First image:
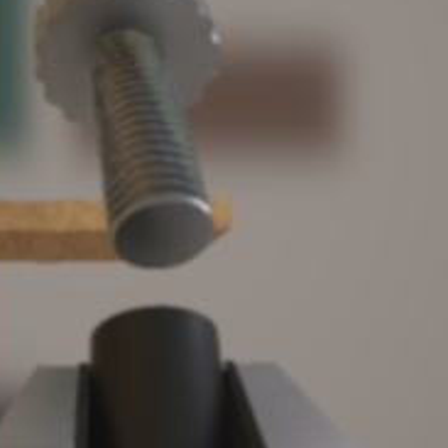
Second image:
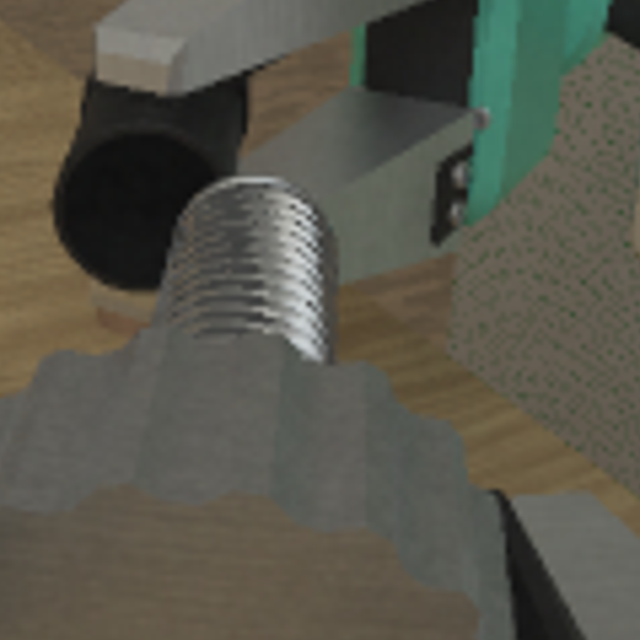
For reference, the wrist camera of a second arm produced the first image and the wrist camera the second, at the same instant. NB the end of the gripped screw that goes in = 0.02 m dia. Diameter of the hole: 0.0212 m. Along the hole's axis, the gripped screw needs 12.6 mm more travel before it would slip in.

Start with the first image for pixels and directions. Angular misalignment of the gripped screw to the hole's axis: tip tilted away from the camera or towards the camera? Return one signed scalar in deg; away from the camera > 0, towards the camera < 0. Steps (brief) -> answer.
Tip at (163, 237)
50 mm back along its center line: (132, 83)
If it were straight, that would be at (148, 74)
The difference has a component of 6.8 px away from the camera
At about 3.37 px/mm, that's 6.8 / 3.37 = 2.0 mm
Its rear end leans asin(2.0 / 50) = 2° that way, so its tip points towards the camera
Final answer: -2
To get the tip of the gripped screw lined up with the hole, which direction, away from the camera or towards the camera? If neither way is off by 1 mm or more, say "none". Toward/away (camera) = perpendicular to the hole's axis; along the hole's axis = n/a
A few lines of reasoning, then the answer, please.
The first image: tip at (163, 237), hole at (154, 338)
The second image: tip at (255, 245), hole at (143, 211)
Let g be the gap along the axis, d the offset away from the first image's camera, and s the offset to the right in the first image
s ≈ 2.9 mm
In the first image it looks 18.0 mm out along the axis: 0.87 g - 0.5 d + 0.01 s = 18.0
In the second image it looks 14.0 mm across the axis (right is positive): -1.0 d - 0.06 s = 14.0
Solving: g = 12.5 mm, d = -14.2 mm
Final answer: Away
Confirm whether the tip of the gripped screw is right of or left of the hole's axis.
Right
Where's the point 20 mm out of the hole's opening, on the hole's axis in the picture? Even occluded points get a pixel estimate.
(149, 254)
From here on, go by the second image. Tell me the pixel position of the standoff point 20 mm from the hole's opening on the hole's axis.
(129, 273)
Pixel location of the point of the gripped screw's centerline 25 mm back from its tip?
(241, 354)
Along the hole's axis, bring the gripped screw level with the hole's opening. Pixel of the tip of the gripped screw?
(255, 207)
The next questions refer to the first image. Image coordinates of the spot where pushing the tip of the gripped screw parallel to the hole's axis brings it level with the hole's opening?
(167, 295)
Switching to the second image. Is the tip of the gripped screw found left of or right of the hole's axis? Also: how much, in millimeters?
14.3 mm right
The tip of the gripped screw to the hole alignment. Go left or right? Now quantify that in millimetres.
14.3 mm left
